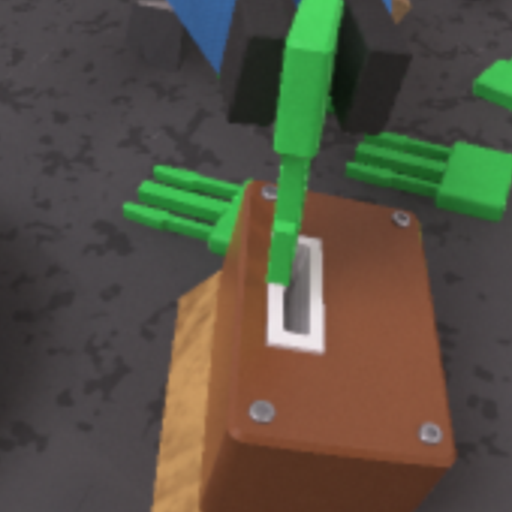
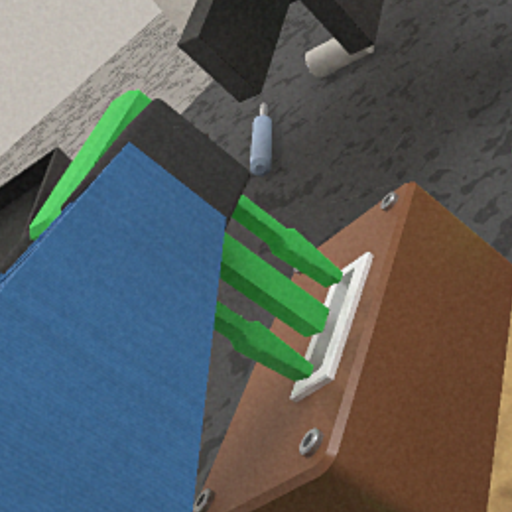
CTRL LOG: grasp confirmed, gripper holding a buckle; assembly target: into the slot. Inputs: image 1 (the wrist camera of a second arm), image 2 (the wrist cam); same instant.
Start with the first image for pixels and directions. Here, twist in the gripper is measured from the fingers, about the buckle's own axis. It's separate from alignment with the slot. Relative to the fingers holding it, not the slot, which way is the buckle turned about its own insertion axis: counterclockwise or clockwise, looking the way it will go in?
Clockwise

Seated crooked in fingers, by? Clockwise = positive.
+19°

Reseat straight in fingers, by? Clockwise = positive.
-19°

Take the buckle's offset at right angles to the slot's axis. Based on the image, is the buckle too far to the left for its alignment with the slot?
Yes

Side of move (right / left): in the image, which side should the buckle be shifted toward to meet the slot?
Right

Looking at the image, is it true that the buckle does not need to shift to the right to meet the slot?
No

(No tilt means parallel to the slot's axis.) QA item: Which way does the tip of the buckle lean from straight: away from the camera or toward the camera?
The tip leans 5° toward the camera.

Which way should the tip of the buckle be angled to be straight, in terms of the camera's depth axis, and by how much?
Away from the camera, 5°

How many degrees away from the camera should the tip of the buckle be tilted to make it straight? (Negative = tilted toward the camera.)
5°

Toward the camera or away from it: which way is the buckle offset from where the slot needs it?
Away

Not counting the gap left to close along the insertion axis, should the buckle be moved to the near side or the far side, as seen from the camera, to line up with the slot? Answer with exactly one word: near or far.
near

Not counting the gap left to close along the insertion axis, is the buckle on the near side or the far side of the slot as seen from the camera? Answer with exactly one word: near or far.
far

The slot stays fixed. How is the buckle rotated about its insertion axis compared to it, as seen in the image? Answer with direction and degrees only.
clockwise 8 degrees

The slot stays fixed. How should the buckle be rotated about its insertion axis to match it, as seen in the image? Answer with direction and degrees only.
counterclockwise 8 degrees

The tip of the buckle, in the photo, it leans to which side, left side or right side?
right

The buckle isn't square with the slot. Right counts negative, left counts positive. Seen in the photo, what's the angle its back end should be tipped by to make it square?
-10°

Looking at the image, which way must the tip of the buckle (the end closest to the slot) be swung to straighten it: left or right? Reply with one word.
left
